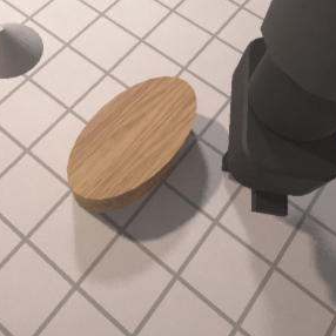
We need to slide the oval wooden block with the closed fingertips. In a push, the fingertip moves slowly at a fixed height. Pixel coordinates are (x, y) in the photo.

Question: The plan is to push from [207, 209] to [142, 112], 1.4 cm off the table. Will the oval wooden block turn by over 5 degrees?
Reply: Yes
